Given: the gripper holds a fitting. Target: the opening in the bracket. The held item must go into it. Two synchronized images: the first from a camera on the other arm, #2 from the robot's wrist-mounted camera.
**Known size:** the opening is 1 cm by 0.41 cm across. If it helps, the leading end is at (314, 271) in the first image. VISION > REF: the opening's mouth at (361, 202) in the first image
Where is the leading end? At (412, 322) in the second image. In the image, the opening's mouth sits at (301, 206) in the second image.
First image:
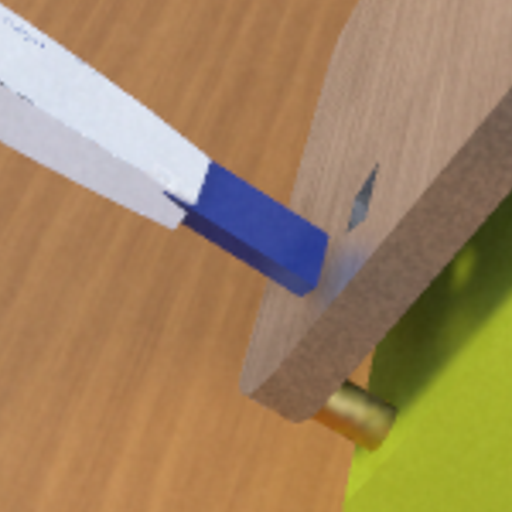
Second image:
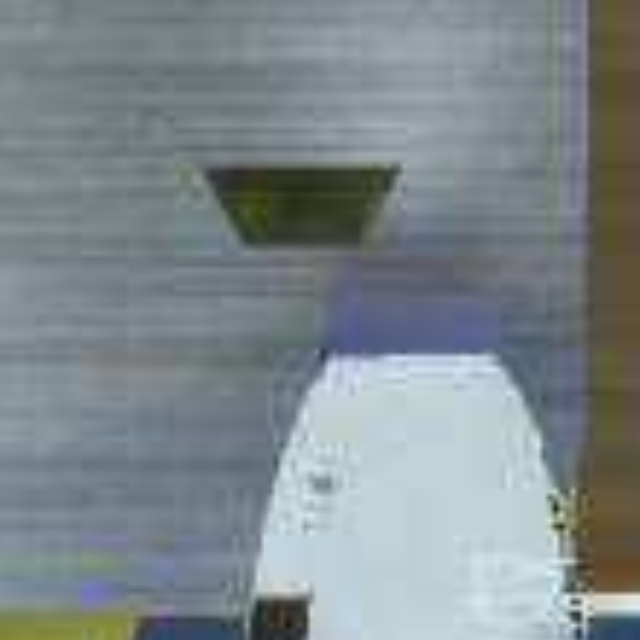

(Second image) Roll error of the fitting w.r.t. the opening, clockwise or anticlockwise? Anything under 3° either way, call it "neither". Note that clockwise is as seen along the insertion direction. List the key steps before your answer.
Across its leading end, its midline runs from (332, 322) to (493, 321)
Matched to the opening, that would run from (332, 322) to (493, 322)
So it's rolled about 0°
So: neither
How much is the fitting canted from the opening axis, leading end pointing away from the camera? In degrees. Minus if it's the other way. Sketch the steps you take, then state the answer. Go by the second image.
If it were straight, the fitting would be seen about 16° from end-on
It's seen about 14° from end-on
Its back end leans 16 - 14 = 2° nearer to the camera, so its leading end points further from the camera
So: +2
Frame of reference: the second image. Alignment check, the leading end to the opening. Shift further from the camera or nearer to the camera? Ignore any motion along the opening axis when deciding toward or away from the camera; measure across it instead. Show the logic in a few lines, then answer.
The second image: leading end at (412, 322), opening at (301, 206)
The first image: leading end at (314, 271), opening at (361, 202)
Let g be the gap along the axis, d the offset away from the second image's camera, and s the offset to the right in the second image
s ≈ 5.9 mm
In the second image it looks 4.9 mm out along the axis: 0.25 g + 0.97 d - 0.08 s = 4.9
In the first image it looks 0.5 mm out along the axis: 0.98 g + 0.13 d - 0.17 s = 0.5
Solving: g = 0.8 mm, d = 5.3 mm
So: Nearer
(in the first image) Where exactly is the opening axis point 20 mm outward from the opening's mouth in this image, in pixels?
(181, 94)
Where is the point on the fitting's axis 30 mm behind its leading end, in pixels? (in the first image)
(43, 100)
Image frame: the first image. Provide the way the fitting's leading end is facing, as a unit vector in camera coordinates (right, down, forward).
[0.82, 0.53, 0.22]
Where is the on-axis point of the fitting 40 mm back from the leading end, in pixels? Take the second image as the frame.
(415, 594)
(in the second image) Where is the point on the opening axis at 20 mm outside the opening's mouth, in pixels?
(285, 321)
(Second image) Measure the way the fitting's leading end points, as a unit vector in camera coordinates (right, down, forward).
[-0.01, -0.17, 0.99]
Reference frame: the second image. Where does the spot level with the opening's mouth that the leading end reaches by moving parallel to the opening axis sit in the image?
(412, 317)
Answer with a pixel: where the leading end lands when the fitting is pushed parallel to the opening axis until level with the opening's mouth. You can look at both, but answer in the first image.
(321, 275)
